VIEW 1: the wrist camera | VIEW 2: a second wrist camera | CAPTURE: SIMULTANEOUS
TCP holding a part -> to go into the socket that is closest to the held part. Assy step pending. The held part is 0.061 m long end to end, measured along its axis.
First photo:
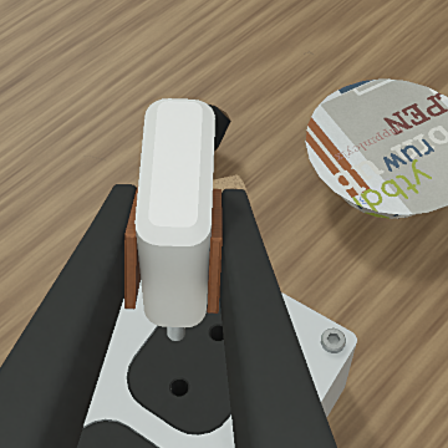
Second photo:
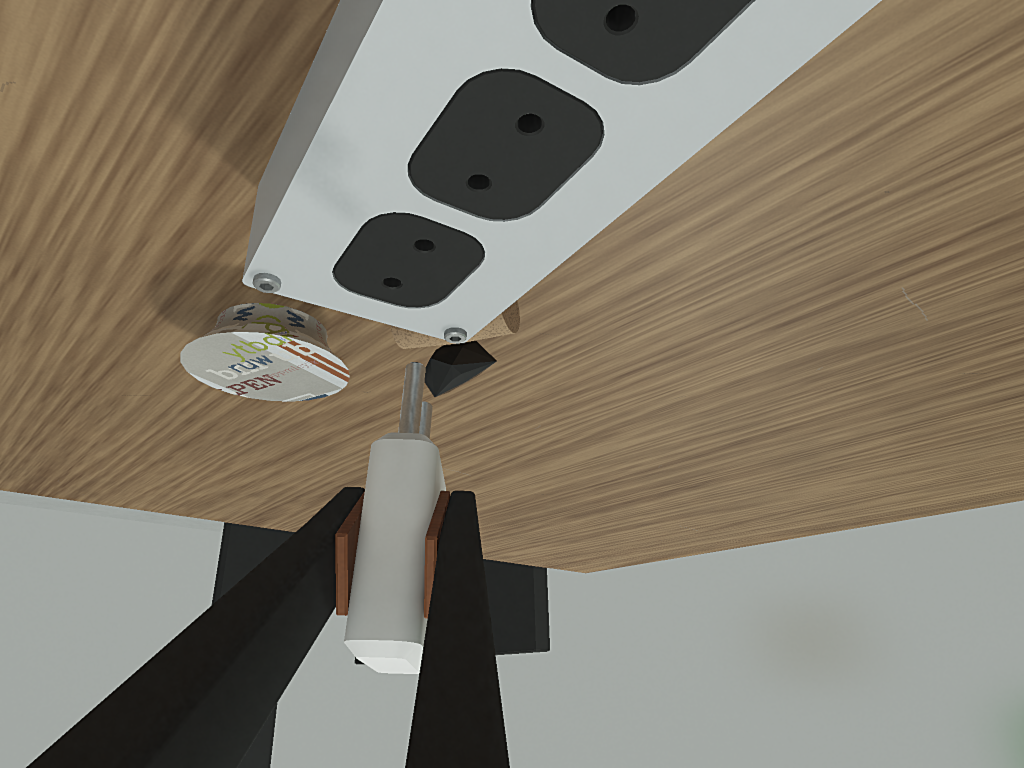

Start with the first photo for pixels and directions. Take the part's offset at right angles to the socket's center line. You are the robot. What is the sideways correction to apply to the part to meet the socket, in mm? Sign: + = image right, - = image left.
+3.9 mm
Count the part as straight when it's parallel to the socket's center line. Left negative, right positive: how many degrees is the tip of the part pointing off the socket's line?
-2°
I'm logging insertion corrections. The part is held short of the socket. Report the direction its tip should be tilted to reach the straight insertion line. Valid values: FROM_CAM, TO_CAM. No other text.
TO_CAM
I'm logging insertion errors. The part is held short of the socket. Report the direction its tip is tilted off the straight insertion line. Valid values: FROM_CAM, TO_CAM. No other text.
FROM_CAM
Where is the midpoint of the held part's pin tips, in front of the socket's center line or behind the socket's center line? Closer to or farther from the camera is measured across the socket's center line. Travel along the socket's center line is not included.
Behind
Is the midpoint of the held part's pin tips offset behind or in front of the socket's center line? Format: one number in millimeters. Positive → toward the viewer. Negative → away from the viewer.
-2.4
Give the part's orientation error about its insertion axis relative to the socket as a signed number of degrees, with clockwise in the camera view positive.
-32°
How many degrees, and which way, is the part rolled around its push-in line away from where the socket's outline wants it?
32° counterclockwise.
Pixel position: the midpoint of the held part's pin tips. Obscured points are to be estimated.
(178, 296)
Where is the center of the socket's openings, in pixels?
(199, 359)
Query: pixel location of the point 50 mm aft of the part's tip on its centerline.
(177, 191)
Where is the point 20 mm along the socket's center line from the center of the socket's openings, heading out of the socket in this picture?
(196, 326)
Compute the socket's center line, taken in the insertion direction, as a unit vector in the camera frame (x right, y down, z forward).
[0.05, 0.62, 0.78]
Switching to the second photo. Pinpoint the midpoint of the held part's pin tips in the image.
(420, 386)
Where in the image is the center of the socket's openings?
(407, 265)
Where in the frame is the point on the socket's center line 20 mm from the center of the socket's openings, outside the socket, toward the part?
(403, 336)
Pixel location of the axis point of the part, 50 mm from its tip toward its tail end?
(396, 607)
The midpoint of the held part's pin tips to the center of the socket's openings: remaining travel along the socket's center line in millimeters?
32.2 mm
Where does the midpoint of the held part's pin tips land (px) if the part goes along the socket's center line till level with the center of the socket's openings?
(424, 270)
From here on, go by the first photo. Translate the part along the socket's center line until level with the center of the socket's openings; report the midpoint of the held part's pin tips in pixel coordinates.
(184, 352)
